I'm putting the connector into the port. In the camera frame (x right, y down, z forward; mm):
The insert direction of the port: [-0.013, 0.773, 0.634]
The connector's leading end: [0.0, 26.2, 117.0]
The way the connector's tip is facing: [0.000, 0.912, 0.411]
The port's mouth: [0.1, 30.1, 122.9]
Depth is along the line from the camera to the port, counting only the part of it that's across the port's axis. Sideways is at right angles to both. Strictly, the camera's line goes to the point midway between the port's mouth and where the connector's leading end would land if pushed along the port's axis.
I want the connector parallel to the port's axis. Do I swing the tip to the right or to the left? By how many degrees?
left, 1.0 degrees
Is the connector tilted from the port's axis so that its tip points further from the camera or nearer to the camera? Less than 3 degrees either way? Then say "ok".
nearer
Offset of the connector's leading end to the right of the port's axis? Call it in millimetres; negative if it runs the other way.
-0.1
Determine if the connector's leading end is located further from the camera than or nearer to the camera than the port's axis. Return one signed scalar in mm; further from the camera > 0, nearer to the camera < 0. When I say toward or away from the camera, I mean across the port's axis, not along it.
-2.0
